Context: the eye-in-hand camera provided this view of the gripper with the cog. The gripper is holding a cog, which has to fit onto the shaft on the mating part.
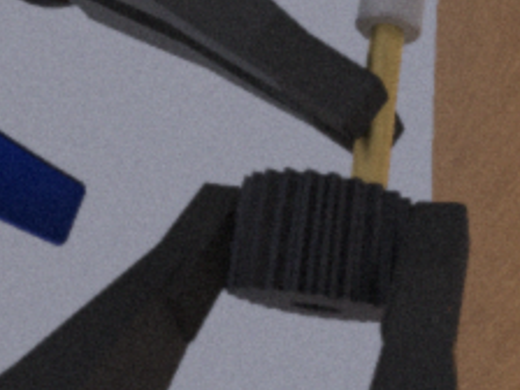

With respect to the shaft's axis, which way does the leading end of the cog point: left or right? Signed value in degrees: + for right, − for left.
0
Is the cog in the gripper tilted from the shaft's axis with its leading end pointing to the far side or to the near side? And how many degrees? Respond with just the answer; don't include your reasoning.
3° to the far side
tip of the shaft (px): [368, 185]
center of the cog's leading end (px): [329, 200]
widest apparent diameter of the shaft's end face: 38 px
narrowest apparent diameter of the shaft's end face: 10 px
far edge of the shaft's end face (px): [367, 189]
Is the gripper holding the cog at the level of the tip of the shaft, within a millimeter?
no
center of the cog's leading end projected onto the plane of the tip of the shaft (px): [332, 177]
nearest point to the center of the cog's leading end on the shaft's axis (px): [366, 207]
